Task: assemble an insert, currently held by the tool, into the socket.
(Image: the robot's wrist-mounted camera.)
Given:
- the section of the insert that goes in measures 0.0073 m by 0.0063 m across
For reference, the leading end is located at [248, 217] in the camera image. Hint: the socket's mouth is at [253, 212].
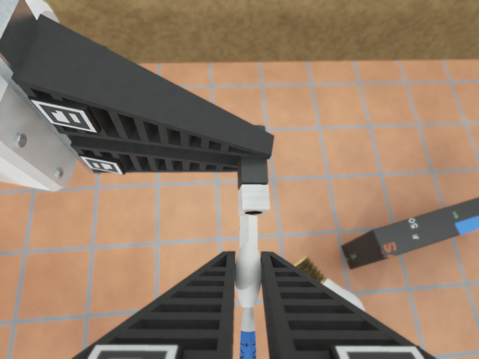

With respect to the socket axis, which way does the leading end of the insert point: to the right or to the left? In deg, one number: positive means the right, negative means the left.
2
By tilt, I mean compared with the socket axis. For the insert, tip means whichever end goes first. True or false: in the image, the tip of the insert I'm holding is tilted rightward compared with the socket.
True
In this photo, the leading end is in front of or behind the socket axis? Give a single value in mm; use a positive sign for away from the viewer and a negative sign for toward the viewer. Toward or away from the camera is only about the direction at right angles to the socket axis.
-5
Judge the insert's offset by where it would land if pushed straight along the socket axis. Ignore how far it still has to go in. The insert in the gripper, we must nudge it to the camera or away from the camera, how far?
Away from the camera, 5 mm.
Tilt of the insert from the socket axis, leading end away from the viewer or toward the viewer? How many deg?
Away, 1 degree
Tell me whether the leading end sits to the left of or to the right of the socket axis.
Left
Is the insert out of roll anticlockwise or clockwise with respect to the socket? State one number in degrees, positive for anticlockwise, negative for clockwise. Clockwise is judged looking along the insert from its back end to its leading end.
7
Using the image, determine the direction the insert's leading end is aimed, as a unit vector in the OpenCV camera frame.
[0.01, -0.95, 0.31]
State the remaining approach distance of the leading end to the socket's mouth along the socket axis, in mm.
2 mm
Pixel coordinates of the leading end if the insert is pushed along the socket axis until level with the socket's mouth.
[248, 210]
